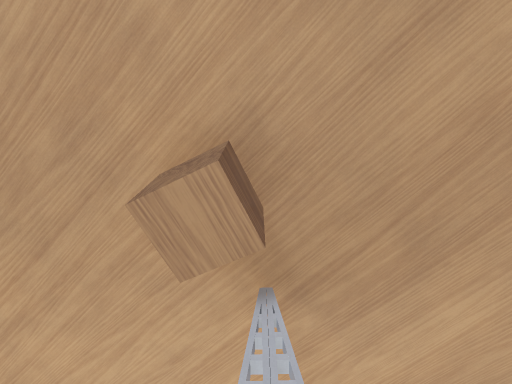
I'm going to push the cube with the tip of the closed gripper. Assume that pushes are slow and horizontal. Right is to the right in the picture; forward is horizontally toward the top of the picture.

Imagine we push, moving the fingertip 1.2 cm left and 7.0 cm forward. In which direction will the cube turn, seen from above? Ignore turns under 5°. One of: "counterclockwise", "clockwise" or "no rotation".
counterclockwise

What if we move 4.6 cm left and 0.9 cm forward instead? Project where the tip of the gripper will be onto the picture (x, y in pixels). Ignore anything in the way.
[189, 279]

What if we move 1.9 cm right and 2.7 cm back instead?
[294, 324]

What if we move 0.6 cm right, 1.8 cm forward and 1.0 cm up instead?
[277, 278]
